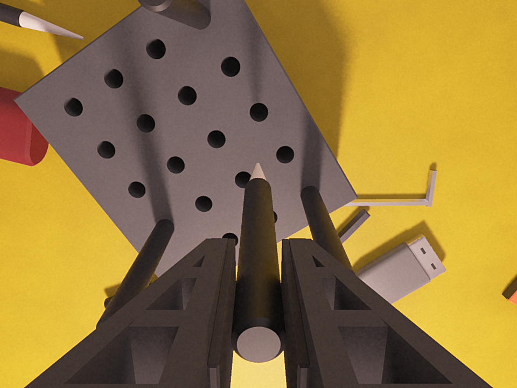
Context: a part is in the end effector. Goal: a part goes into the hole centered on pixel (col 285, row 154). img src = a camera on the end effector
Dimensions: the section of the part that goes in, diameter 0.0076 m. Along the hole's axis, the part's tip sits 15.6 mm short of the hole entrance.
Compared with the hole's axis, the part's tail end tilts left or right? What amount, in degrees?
0.2° right
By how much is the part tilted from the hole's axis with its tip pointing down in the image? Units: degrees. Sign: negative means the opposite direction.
-0.2
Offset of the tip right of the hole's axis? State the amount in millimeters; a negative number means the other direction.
-12.2
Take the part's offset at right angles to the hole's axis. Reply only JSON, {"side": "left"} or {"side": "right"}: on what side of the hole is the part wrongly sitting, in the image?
{"side": "left"}
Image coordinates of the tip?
[257, 164]
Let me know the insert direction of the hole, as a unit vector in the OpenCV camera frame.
[0.00, -0.33, 0.94]
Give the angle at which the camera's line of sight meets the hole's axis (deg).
14.3
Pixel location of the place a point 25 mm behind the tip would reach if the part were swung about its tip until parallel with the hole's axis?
[257, 183]
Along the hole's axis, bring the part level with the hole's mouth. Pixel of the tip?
[257, 155]
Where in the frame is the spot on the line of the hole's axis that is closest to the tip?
[287, 163]
